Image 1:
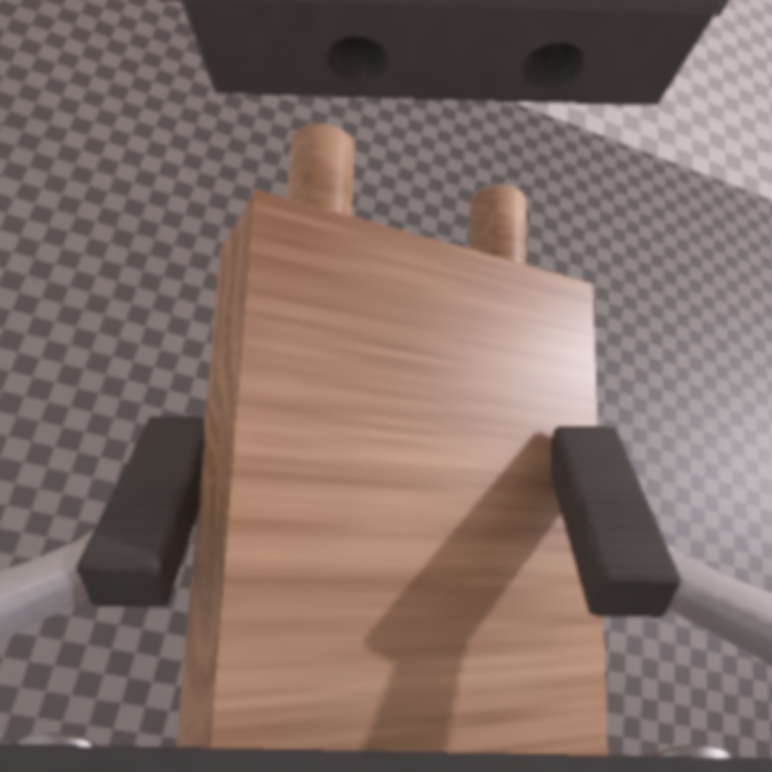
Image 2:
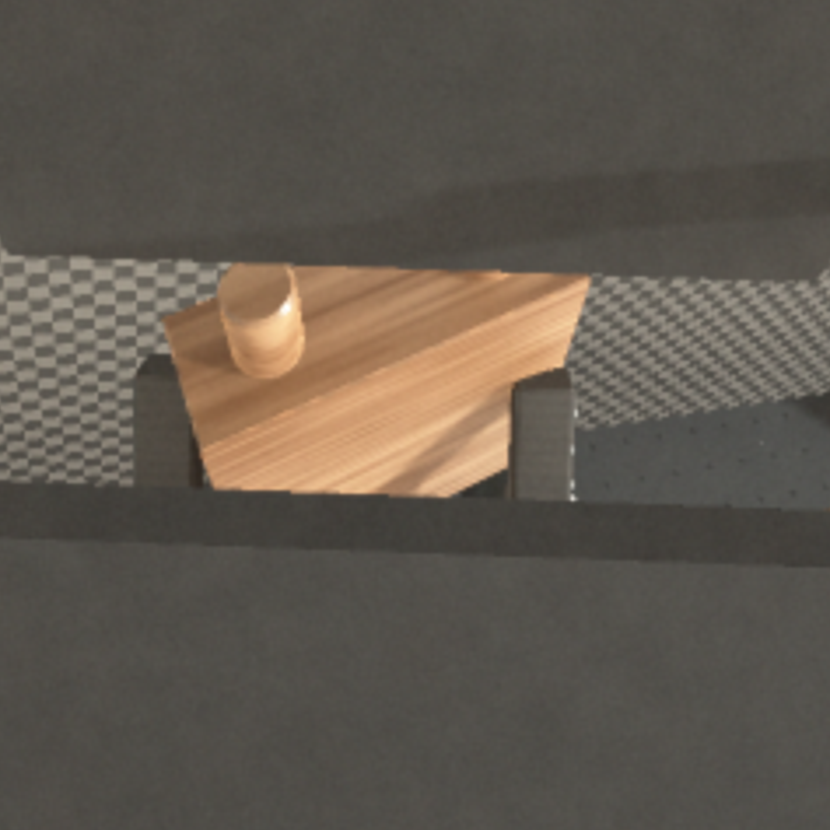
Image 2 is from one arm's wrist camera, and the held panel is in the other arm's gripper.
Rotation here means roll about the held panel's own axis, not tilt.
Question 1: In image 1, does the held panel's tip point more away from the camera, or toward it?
Away
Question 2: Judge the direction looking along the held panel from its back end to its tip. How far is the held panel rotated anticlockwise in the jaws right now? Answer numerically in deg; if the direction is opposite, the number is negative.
-26
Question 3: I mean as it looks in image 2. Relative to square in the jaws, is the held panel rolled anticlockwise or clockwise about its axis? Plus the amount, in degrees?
Anticlockwise, 26°
